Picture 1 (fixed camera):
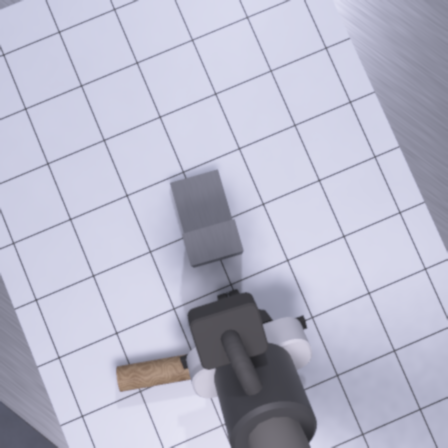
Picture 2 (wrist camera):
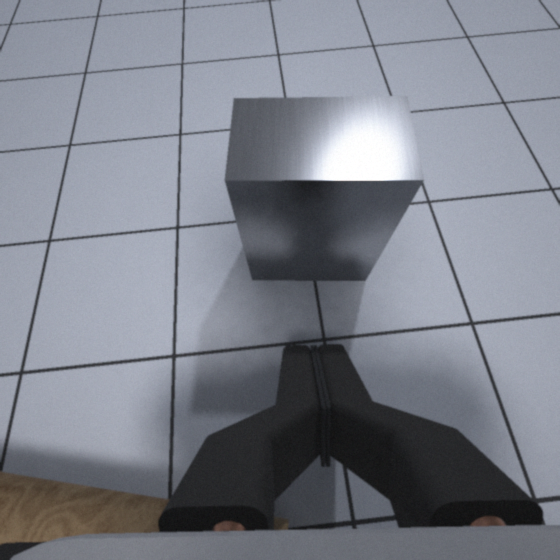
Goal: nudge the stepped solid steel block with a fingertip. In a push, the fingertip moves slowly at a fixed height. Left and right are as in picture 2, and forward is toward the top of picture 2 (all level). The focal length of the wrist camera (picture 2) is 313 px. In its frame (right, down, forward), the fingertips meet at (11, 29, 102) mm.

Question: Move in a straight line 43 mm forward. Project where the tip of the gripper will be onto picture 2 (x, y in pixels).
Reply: (309, 252)

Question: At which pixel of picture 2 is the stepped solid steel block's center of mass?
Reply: (311, 195)

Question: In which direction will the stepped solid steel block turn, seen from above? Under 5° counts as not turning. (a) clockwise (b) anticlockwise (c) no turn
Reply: c

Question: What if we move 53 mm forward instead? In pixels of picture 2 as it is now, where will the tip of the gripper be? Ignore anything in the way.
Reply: (308, 229)

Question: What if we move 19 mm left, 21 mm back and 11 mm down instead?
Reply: (257, 438)

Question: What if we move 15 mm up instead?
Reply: (317, 361)
